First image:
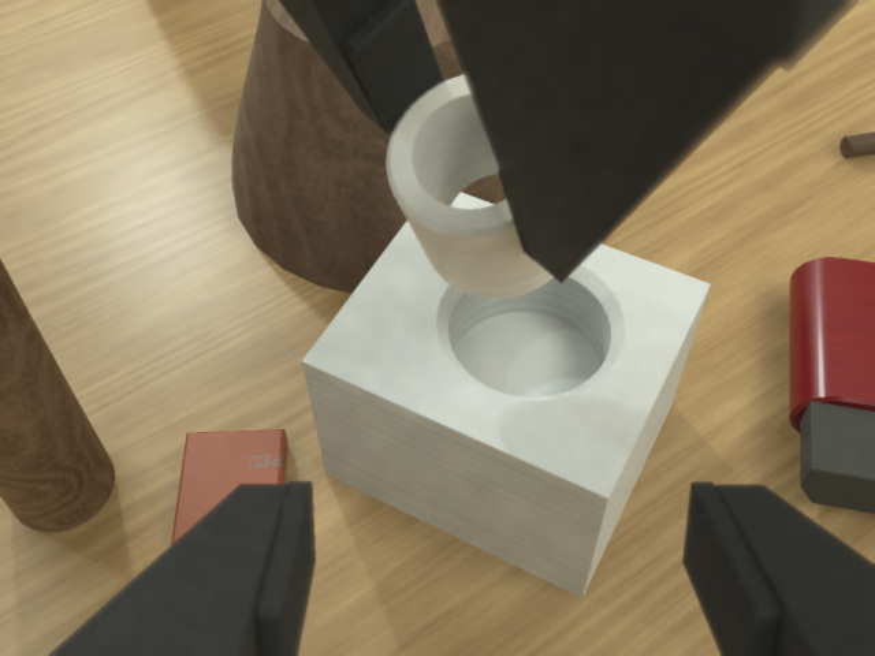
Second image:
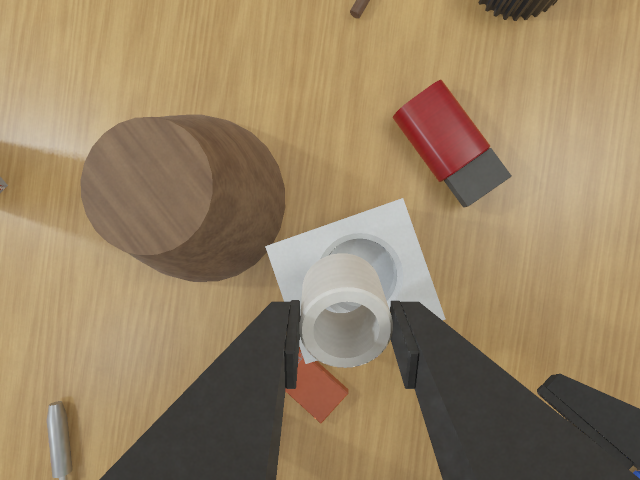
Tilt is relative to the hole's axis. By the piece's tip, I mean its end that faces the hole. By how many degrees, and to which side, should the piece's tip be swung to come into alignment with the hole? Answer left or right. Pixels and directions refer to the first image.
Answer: 9 degrees, left

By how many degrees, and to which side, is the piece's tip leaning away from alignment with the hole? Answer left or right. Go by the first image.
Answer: 9 degrees, right

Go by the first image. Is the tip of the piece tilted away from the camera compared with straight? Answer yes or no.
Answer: yes

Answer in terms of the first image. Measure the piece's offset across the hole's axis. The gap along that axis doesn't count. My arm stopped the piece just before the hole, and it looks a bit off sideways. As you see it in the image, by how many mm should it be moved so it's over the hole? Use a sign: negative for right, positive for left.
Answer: -5.9 mm

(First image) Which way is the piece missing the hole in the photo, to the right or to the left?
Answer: It's missing it to the left.

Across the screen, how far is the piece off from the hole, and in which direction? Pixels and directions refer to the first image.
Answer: 5.9 mm to the left

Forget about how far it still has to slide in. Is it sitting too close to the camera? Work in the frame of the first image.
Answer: No
